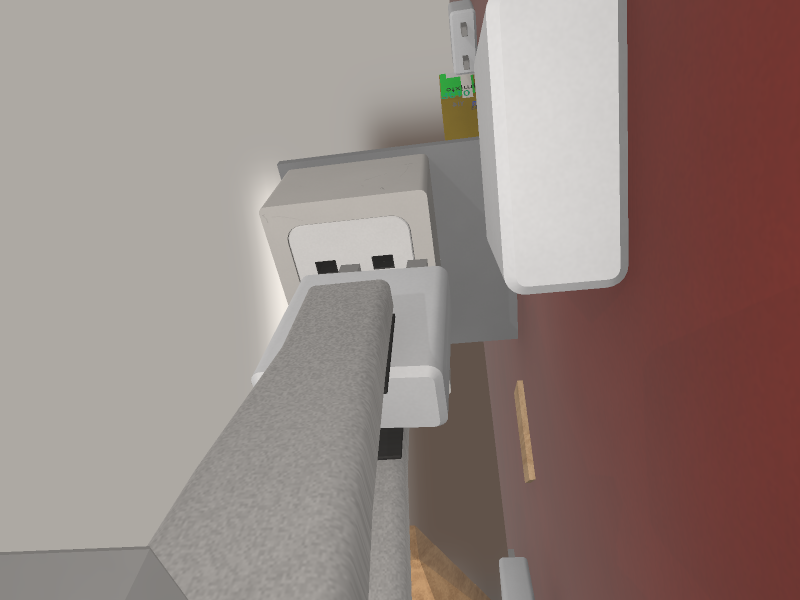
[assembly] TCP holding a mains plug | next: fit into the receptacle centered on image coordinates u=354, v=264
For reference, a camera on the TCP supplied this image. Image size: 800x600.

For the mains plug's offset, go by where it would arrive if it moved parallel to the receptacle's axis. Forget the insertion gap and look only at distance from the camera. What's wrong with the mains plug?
Too close to the camera.
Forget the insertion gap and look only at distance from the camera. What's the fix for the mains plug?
Move it away from the camera.
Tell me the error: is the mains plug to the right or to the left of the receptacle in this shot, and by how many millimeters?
To the right, 10.3 millimeters
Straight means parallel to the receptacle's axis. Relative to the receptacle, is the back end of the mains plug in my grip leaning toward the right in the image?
No
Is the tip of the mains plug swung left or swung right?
It's swung right.
